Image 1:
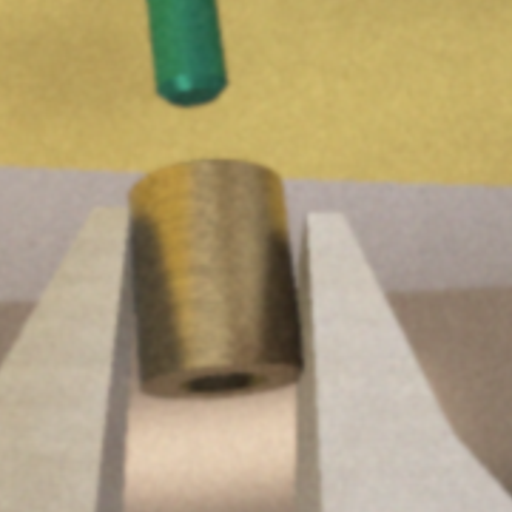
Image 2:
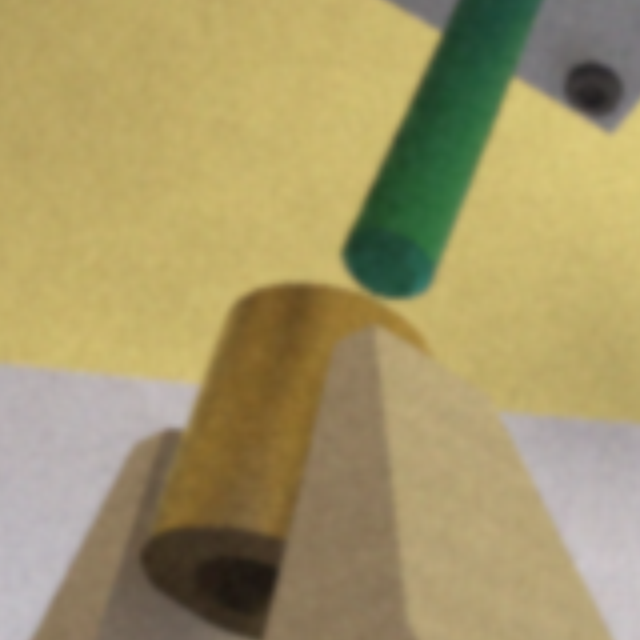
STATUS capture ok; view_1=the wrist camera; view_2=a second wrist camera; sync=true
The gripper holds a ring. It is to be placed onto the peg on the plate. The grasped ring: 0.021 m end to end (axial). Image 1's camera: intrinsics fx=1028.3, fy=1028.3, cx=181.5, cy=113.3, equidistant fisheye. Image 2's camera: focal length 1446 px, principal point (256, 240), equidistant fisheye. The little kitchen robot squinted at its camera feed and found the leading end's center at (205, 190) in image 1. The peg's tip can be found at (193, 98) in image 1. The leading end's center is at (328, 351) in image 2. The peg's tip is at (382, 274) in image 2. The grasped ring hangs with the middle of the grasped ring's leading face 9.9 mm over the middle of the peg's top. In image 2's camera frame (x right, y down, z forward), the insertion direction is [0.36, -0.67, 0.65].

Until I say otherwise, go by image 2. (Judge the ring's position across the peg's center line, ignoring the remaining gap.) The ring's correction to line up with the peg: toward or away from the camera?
Away
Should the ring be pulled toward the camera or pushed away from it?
pushed
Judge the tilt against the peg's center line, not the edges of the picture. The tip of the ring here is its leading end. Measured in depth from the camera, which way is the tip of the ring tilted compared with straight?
Toward the camera
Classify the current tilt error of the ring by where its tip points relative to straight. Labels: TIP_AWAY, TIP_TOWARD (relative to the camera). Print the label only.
TIP_TOWARD
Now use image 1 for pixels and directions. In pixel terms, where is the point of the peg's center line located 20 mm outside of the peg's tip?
(215, 282)
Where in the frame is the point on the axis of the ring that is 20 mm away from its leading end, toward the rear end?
(222, 377)
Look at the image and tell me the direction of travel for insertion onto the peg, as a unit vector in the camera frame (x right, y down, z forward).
[-0.11, -0.93, 0.34]
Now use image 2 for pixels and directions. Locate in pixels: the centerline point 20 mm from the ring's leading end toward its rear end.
(259, 582)
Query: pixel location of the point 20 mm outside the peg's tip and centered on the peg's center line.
(297, 468)
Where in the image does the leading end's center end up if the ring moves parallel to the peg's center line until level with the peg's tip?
(369, 262)
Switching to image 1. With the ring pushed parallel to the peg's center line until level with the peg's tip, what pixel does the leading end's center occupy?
(194, 103)
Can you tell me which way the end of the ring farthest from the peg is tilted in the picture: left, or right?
Left
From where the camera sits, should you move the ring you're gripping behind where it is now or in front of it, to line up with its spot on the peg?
In front
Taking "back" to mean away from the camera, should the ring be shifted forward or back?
forward
